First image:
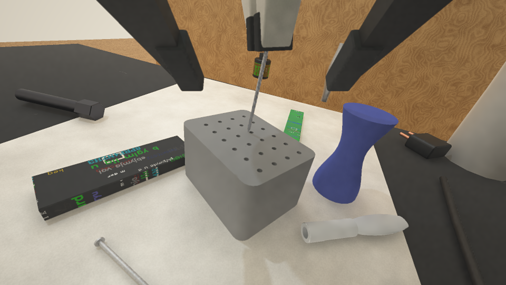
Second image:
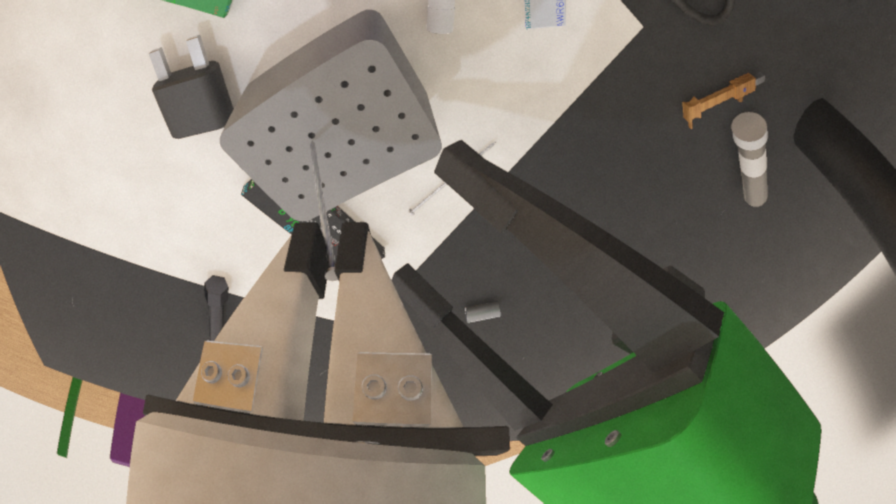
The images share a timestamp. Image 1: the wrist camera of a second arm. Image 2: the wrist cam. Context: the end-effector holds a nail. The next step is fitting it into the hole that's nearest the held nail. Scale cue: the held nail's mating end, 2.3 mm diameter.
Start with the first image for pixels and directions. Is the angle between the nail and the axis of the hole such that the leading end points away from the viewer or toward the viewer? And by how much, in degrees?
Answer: away, 9°

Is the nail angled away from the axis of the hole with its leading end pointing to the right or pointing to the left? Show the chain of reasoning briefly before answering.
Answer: Leading end at (248, 132)
50 mm back along its center line: (263, 65)
If it were straight, that would be at (258, 60)
The difference has a component of 4.9 px to the right
At about 1.69 px/mm, that's 4.9 / 1.69 = 2.9 mm
Its rear end leans asin(2.9 / 50) = 3° that way, so its leading end points to the left
Answer: left

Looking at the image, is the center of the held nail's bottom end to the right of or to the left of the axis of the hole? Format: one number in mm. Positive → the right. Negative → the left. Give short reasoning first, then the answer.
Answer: Leading end at (248, 132), hole at (251, 132)
Gap along the axis ≈ 0.2 mm
Pushed straight in, it lands at (248, 132)
Its miss has a component of 3.2 px to the left
Scale that way ≈ 1.35 px/mm
Offset = 3.2 / 1.35 = 2.4 mm
Answer: -2.4

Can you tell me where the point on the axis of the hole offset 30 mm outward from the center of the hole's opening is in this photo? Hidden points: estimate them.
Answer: (257, 93)

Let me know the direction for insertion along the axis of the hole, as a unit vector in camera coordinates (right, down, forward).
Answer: [-0.14, 0.84, 0.52]

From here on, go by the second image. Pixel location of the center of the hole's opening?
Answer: (311, 135)

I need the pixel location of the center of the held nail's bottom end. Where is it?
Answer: (312, 140)

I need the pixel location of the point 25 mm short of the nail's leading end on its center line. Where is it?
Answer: (316, 175)

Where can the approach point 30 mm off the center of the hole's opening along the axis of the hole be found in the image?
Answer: (303, 180)

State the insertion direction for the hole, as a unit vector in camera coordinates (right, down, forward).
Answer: [-0.15, -0.73, 0.66]

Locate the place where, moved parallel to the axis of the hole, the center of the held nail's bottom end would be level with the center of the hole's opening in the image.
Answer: (312, 140)
